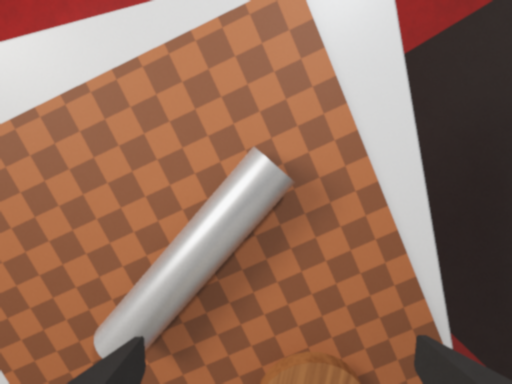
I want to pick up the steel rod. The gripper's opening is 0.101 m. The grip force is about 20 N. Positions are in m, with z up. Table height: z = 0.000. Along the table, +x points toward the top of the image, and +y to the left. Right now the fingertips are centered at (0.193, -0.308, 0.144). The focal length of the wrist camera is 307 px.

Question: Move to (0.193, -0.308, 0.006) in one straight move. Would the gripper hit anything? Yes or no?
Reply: Yes

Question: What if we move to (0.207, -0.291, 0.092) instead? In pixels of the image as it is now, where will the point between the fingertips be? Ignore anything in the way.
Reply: (240, 262)

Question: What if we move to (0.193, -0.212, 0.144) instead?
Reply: (21, 352)

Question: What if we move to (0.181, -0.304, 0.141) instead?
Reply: (267, 374)

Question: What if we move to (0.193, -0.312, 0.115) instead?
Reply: (283, 310)

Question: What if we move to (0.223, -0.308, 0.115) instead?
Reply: (275, 247)

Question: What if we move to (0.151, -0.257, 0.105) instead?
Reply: (174, 374)

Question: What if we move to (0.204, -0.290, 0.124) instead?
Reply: (235, 297)
